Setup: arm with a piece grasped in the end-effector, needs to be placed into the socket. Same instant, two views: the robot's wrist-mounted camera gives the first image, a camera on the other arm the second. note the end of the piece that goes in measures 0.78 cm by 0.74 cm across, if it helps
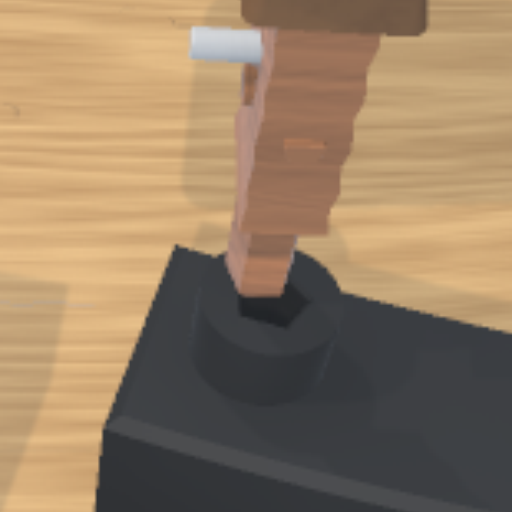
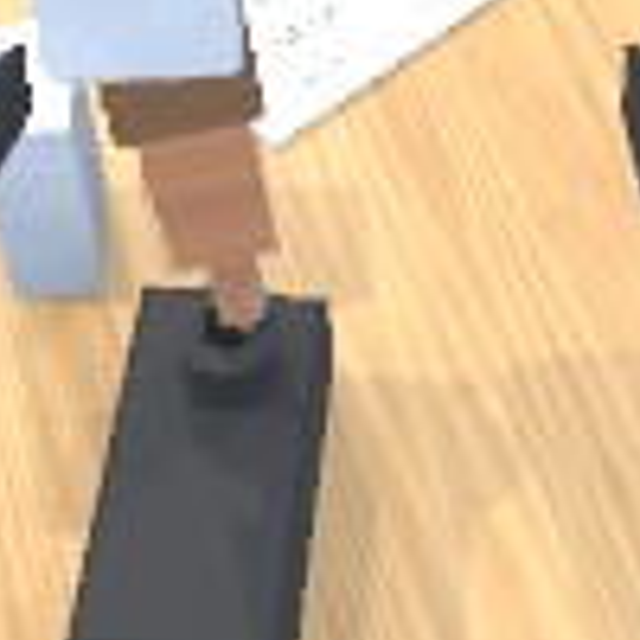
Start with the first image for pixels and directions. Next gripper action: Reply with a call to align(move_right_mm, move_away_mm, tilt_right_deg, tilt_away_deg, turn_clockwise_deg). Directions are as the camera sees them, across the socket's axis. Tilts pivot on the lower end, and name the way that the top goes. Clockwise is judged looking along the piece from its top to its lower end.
align(2.1, -2.0, 1, 5, 16)
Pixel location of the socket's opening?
[271, 297]
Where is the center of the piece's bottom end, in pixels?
[258, 273]
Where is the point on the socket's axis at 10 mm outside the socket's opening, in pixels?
[285, 243]
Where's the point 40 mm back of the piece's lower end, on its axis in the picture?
[309, 38]
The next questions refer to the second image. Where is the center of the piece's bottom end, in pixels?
[241, 310]
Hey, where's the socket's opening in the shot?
[227, 326]
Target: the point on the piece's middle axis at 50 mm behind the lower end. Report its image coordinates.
[184, 92]
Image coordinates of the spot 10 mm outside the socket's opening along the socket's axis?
[222, 289]
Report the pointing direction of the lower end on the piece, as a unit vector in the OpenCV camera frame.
[0.05, 0.64, 0.76]
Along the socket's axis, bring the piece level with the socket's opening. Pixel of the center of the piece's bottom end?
[242, 315]
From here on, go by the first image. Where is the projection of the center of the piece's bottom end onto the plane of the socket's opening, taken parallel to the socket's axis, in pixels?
[256, 280]
